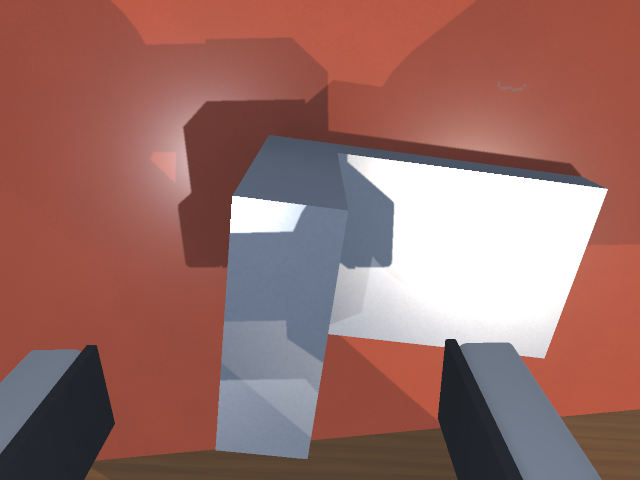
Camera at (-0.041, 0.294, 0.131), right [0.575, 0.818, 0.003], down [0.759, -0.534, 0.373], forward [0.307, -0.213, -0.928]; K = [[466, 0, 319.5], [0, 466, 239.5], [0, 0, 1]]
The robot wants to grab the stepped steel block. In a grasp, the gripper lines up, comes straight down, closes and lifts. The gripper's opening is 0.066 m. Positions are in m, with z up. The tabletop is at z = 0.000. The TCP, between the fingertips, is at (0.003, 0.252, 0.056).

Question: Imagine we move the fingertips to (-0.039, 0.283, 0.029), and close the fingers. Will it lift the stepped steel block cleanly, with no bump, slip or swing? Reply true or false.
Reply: false
